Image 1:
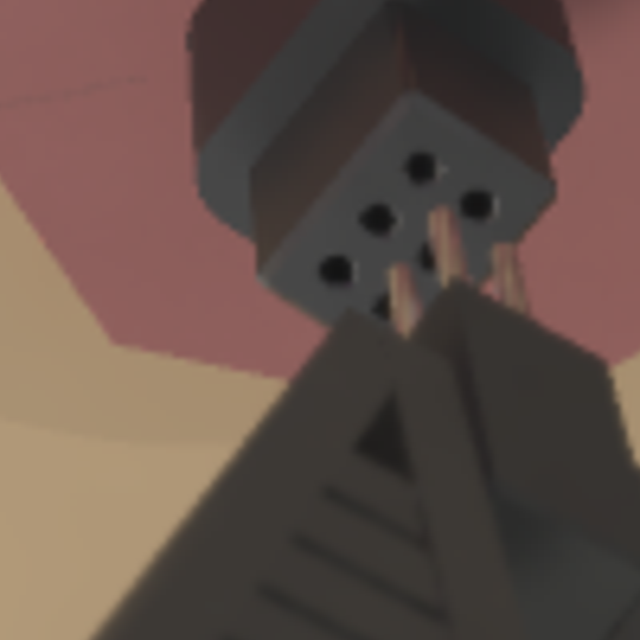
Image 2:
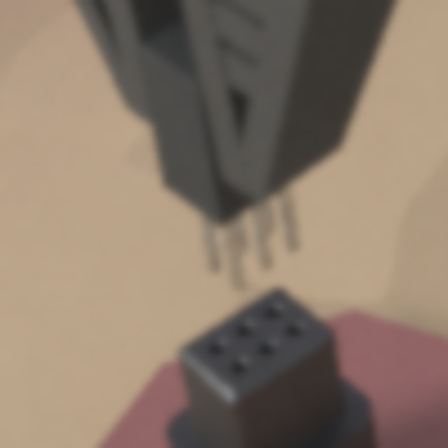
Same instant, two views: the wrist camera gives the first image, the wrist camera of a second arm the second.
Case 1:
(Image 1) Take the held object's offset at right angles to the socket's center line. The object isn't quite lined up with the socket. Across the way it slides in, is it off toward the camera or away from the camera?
toward
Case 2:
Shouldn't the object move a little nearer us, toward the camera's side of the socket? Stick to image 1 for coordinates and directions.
No
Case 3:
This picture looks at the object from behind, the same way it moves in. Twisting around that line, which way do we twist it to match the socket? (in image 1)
Clockwise.
